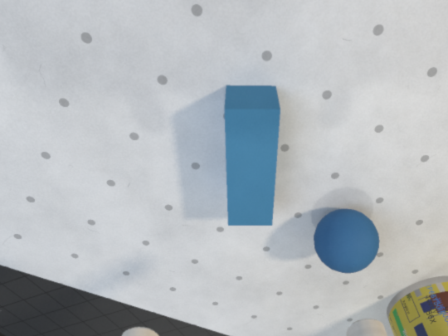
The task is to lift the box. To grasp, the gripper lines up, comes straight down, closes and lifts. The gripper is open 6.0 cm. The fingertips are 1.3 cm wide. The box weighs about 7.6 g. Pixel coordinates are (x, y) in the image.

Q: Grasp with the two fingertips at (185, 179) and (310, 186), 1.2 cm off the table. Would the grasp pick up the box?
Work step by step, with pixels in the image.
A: Way in: clear.
The fingers overlap it by 1.1 cm from their tips.
Width at the pads: 2.0 cm
Once gripped, the pads press on it head-on.
Weight: about 7.6 g
Center of mass: (250, 159), 1.3 cm horizontally from the middle of where it's gripped
The pads can hold that.
Answer: Yes
